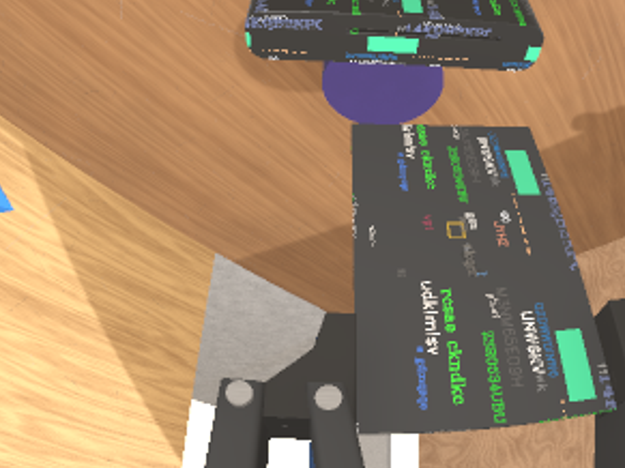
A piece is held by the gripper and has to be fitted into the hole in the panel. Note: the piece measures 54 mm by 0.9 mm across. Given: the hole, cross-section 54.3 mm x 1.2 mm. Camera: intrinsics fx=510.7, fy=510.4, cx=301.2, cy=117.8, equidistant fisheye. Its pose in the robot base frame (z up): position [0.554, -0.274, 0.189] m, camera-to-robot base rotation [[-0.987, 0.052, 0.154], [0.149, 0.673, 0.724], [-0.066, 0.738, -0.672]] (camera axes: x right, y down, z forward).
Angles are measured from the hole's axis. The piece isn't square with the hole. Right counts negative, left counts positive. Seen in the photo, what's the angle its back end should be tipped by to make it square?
3°

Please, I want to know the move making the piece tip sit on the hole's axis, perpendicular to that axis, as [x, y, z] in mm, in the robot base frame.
[0.6, -1.1, 0.0]

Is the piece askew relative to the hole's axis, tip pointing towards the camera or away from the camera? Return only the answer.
Away

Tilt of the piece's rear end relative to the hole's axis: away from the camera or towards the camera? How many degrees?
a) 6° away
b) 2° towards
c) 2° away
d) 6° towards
d

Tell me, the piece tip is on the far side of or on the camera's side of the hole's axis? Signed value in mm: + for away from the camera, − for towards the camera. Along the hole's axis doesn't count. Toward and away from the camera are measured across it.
1.2

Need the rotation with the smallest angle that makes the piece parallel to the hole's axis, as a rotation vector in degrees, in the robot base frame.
[-7, 2, 0]

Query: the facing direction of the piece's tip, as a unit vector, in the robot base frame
[0.03, 0.12, -0.99]

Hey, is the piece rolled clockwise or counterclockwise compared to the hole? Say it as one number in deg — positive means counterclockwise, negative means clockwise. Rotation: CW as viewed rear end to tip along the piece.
1

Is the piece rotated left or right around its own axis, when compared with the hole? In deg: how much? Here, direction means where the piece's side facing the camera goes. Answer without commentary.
1° left

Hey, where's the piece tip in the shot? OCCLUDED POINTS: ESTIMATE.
(443, 126)

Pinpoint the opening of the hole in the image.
(426, 34)

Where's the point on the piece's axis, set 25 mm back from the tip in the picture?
(457, 191)

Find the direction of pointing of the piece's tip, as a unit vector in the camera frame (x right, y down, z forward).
[0.05, -0.65, 0.76]

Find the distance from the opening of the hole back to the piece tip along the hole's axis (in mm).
41.2

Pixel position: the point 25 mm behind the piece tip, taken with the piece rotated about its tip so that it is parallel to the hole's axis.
(453, 198)

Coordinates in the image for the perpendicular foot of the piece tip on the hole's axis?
(441, 123)

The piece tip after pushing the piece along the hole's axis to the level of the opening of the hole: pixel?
(427, 37)

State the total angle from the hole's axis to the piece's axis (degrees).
7
